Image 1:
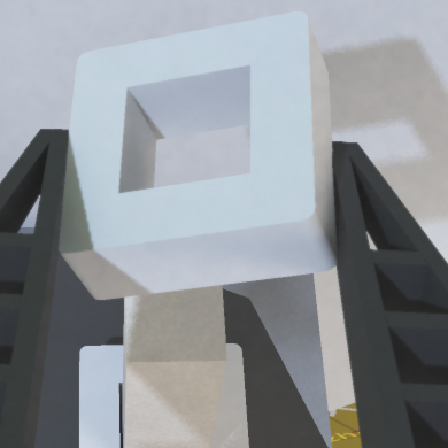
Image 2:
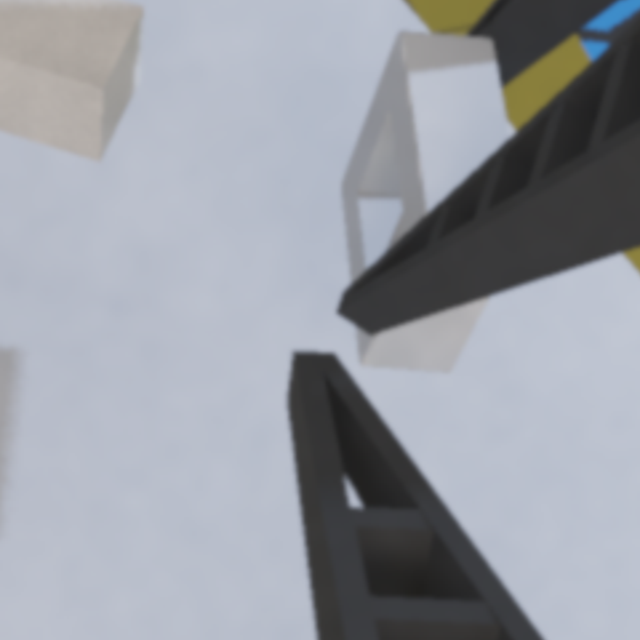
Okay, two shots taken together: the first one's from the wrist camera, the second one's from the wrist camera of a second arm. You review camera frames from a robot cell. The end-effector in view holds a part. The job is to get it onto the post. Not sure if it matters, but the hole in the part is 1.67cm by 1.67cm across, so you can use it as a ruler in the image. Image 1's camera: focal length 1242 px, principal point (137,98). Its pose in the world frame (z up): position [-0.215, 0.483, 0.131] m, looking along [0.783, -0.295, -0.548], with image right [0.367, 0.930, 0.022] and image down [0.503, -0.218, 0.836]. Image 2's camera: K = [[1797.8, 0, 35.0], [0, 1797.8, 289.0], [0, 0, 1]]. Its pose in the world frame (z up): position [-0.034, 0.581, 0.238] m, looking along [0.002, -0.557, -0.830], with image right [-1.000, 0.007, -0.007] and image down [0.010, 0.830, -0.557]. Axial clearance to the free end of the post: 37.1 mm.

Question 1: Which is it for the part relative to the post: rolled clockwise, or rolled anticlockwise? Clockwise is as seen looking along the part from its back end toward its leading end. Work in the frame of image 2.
Clockwise
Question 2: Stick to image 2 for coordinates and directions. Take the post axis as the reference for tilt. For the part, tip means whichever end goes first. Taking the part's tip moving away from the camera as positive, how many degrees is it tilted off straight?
-18°
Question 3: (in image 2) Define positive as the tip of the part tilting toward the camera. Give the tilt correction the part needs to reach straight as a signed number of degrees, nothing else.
-18
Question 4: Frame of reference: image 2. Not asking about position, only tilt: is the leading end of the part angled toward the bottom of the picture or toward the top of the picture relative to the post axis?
Down
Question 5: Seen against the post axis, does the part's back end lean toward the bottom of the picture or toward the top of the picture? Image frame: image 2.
Up
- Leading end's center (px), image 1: (213,180)
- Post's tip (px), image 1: (174,314)
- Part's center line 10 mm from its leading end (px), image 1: (190,137)
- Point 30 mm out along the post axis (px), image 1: (184,225)
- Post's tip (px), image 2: (121,85)
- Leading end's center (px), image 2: (379,200)
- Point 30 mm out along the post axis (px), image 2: (337,150)
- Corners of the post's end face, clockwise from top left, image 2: (144,6), (139,81), (100,162), (102,88)
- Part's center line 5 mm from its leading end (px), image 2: (416,203)
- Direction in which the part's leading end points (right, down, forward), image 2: [-0.99, -0.08, -0.07]
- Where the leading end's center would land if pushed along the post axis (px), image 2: (111,118)
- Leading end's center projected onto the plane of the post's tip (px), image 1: (197,297)
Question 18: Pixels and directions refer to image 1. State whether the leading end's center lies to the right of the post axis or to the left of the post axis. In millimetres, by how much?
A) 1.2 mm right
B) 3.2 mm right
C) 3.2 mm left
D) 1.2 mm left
B
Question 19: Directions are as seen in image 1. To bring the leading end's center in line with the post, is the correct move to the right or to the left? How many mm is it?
3.2 mm left
